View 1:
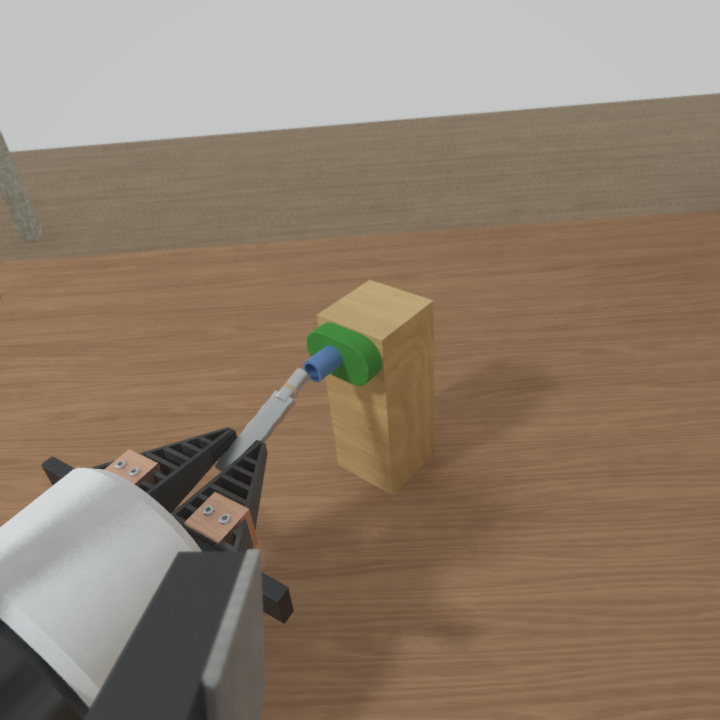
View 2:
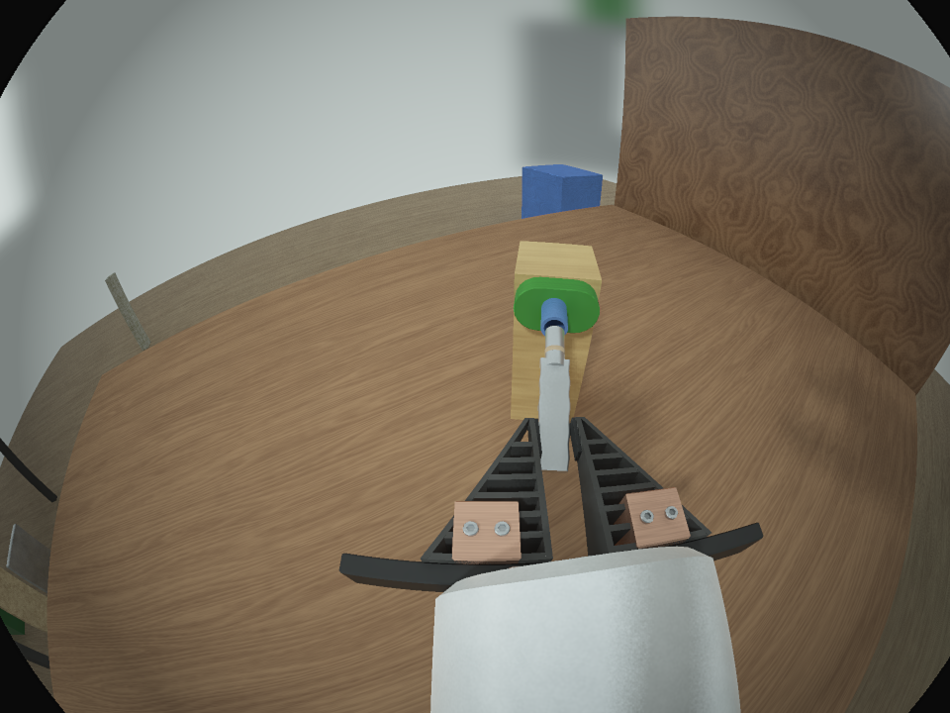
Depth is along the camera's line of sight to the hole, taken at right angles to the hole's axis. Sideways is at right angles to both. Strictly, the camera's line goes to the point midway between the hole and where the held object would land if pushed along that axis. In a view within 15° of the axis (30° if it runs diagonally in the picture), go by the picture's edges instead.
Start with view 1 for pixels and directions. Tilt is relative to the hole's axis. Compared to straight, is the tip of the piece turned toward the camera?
Yes
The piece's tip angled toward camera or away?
toward
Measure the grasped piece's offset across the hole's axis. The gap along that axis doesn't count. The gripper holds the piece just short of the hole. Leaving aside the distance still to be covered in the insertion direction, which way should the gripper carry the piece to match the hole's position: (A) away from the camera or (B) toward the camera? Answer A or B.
A
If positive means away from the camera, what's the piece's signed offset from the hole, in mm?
-1.4 mm
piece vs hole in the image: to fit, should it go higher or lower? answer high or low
low
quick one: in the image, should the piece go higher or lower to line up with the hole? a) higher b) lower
b
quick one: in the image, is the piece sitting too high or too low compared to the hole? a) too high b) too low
a
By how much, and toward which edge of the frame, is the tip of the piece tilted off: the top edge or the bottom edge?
14° toward the top edge
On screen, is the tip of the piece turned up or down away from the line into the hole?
up
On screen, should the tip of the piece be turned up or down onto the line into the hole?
down
